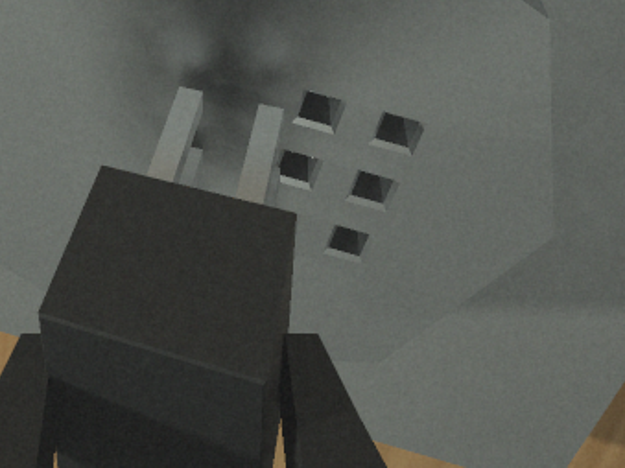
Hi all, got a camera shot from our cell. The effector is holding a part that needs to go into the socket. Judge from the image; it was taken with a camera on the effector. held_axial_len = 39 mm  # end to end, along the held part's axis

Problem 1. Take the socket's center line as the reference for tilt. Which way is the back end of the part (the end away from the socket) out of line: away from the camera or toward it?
Away from the camera
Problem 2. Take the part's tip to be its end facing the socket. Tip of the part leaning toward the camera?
Yes
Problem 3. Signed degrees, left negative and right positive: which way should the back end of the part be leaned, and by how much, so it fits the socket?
+9.2°
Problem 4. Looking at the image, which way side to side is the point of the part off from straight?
Right
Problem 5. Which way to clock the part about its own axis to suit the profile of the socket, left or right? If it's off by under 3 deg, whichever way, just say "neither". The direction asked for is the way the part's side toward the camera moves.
right
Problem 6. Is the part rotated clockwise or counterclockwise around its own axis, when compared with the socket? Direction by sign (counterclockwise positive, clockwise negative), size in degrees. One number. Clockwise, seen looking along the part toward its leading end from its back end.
13.0
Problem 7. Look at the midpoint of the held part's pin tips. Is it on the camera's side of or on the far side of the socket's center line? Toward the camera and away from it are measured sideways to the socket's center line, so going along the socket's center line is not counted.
camera's side
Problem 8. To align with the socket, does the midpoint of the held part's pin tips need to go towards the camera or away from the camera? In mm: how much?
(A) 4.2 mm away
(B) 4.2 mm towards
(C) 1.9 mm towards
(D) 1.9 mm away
A
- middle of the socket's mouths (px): (334, 180)
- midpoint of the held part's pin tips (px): (229, 164)
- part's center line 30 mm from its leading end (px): (174, 364)
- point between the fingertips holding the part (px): (169, 363)
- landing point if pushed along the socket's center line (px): (230, 152)
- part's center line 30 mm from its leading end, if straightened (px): (213, 361)
